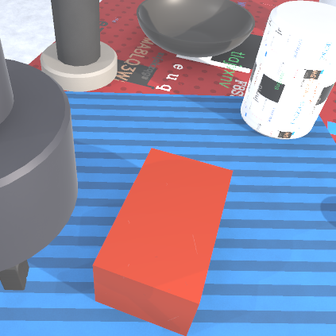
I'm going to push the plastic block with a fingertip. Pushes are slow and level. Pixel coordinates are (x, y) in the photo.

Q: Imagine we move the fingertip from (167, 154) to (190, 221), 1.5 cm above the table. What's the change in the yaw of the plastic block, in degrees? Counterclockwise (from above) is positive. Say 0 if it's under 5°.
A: -14
